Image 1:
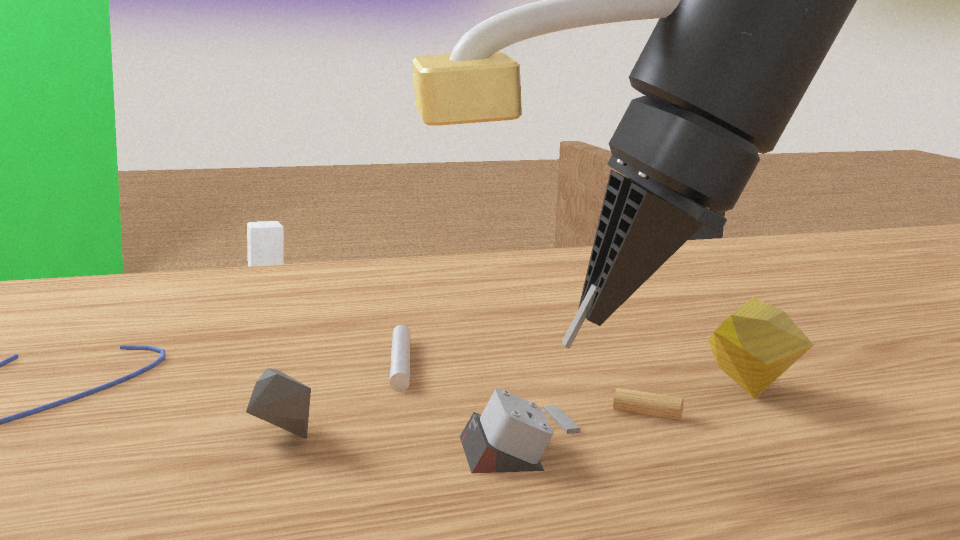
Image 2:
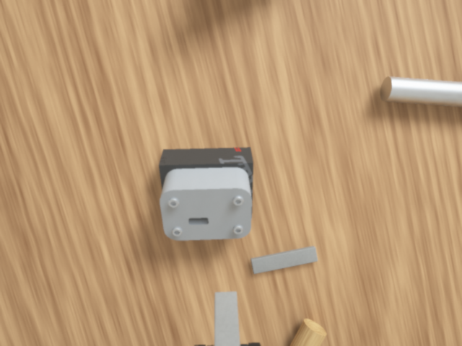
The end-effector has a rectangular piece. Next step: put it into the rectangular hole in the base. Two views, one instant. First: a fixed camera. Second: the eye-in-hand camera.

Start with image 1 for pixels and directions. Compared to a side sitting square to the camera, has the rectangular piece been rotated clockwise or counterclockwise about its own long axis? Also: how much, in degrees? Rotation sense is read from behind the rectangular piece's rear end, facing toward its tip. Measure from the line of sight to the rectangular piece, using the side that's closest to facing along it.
Unclear from this view: probably between 16° counterclockwise and 47° counterclockwise. A closer look or another angle would help.
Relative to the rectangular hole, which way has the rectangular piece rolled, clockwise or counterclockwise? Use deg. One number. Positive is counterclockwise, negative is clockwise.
0
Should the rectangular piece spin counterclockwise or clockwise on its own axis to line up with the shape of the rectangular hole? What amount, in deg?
0°
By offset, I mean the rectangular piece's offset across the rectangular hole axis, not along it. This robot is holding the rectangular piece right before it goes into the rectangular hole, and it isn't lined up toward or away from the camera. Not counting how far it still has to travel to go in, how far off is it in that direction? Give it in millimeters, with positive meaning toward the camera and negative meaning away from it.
-10 mm
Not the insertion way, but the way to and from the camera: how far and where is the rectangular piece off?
10 mm too far from the camera
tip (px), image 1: (565, 345)
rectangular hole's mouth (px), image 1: (530, 415)
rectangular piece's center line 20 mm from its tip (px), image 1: (585, 307)
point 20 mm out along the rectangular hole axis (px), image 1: (551, 378)
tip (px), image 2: (225, 293)
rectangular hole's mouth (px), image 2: (198, 221)
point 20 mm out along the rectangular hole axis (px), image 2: (195, 256)
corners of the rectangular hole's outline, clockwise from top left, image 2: (188, 218), (208, 217), (208, 224), (188, 225)
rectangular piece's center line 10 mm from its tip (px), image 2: (226, 321)
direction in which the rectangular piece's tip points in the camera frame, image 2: [-0.04, -0.50, 0.86]
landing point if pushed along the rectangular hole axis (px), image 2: (223, 225)
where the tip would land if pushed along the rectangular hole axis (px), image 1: (531, 409)
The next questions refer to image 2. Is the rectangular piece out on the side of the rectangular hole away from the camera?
Yes
